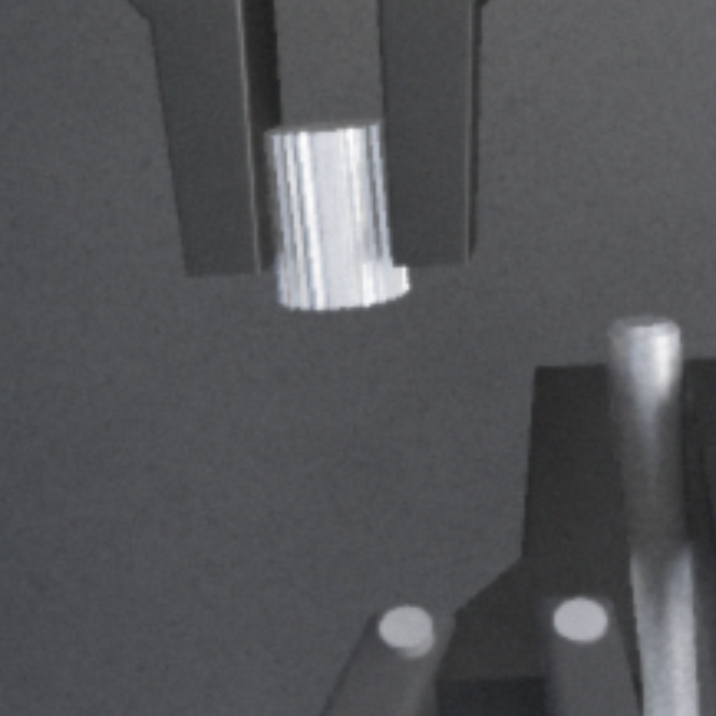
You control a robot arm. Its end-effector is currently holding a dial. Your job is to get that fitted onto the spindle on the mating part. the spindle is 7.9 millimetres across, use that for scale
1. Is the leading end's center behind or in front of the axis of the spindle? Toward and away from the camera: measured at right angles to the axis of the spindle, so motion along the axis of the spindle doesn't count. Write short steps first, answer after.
Leading end at (343, 294), spindle at (642, 321)
Gap along the axis ≈ 4.2 mm
Pushed straight on, it lands at (346, 330)
Its miss has a component of 9.5 px away from the viewer
Scale that way ≈ 1.84 px/mm
Offset = 9.5 / 1.84 = 5.2 mm
Final answer: behind

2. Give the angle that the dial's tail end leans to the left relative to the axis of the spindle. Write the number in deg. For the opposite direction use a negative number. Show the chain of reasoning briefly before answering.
Leading end at (343, 294)
10 mm back along its center line: (334, 207)
If it were straight, that would be at (336, 206)
The difference has a component of 1.5 px to the left
At about 8.94 px/mm, that's 1.5 / 8.94 = 0.2 mm
Its tail end leans asin(0.2 / 10) = 1° that way, so its leading end points to the right
Final answer: 1

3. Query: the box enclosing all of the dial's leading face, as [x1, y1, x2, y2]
[284, 281, 402, 308]

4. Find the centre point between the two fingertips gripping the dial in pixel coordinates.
(338, 258)

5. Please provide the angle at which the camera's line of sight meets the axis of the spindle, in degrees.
78°

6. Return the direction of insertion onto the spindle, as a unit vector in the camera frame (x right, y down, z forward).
[0.07, 0.99, 0.14]
